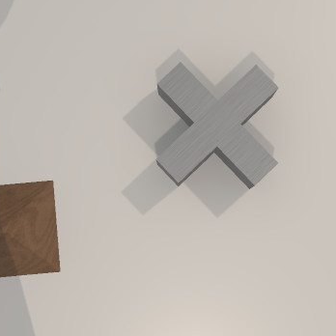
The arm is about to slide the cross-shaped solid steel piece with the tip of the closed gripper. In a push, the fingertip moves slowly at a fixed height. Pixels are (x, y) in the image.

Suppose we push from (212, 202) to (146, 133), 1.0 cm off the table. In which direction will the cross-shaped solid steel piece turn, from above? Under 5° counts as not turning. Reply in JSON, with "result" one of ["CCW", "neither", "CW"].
{"result": "CW"}
